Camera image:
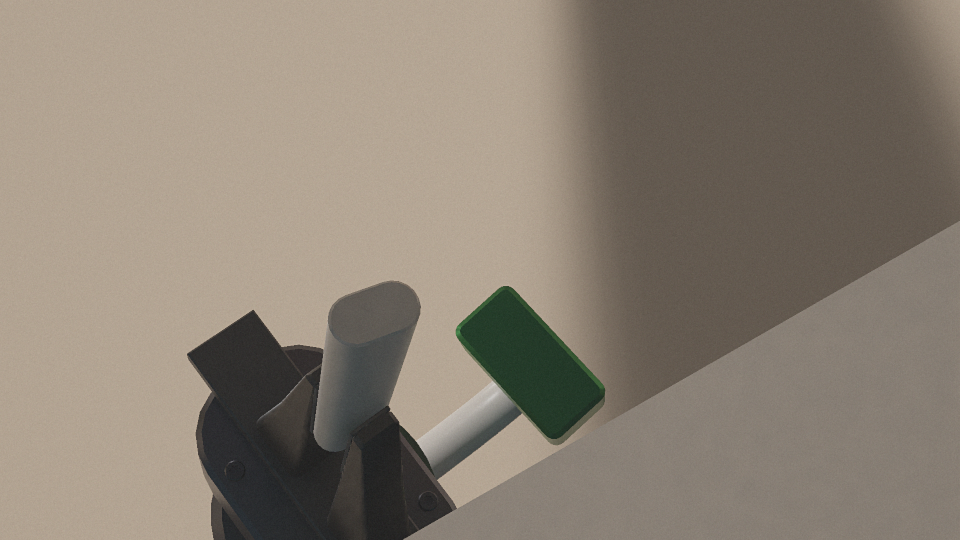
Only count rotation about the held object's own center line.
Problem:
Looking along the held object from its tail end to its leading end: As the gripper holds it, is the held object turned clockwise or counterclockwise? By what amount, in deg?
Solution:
counterclockwise, 15 degrees
